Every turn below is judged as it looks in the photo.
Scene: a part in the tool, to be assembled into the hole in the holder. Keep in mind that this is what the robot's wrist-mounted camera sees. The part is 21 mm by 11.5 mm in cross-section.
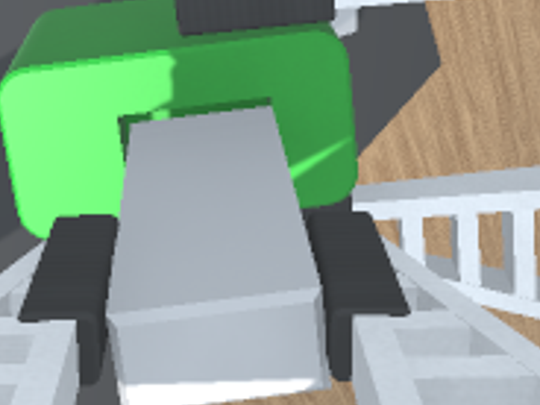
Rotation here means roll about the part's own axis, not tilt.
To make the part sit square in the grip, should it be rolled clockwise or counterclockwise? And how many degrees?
Clockwise, 6°
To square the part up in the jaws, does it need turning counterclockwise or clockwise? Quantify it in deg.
Clockwise, 6°
